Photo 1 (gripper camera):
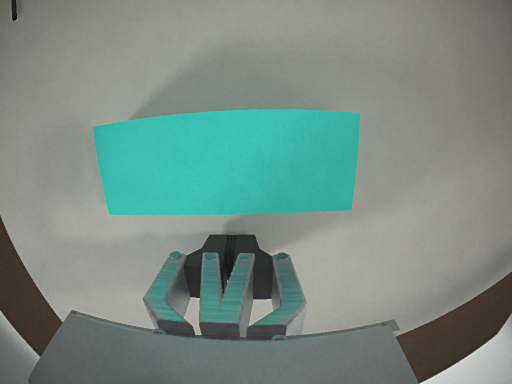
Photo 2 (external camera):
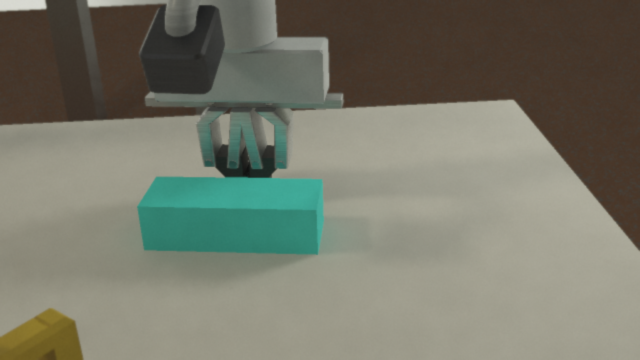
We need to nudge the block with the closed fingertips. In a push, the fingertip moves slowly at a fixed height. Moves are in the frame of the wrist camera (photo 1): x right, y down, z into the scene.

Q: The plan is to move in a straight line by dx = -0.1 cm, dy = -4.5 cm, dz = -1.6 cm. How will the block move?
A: It slides along with almost no turn.

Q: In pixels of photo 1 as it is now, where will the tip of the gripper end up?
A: [226, 157]

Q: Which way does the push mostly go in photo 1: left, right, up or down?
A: up

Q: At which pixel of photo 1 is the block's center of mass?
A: [223, 157]
